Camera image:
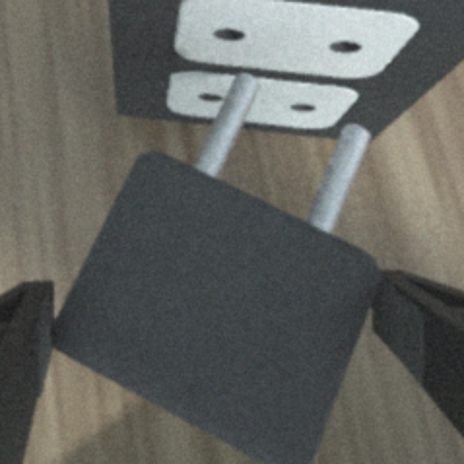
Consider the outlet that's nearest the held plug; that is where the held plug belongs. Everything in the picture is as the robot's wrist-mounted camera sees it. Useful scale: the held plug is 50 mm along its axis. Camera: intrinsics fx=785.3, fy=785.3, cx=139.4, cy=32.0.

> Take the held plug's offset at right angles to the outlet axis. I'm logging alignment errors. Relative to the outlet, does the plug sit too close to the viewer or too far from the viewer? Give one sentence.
It sits too far from the viewer.
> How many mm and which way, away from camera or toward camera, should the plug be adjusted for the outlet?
2.3 mm toward the camera.
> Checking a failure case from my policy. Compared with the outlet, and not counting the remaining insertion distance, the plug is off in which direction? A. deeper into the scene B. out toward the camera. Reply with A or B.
A
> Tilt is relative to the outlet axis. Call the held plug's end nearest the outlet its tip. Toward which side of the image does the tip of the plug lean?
Right
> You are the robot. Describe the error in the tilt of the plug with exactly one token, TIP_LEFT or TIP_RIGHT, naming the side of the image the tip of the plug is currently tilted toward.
TIP_RIGHT
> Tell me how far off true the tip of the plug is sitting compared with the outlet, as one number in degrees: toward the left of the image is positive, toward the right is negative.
-19.8°
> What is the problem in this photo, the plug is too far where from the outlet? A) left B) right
B
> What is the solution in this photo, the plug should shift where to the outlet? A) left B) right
A
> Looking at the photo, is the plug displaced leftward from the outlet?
No
